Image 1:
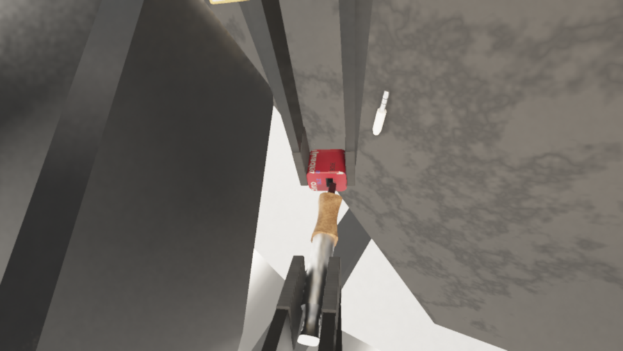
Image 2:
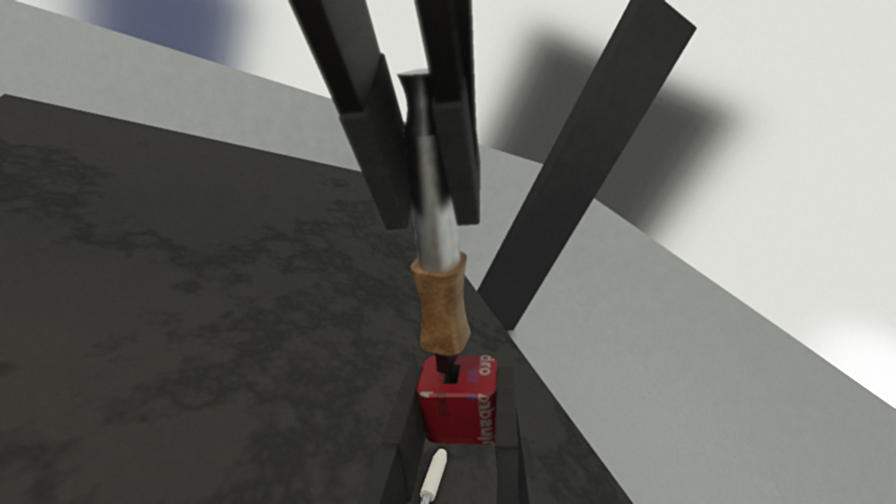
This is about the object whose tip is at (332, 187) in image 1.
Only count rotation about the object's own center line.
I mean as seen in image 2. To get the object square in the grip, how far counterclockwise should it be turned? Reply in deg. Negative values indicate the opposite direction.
14
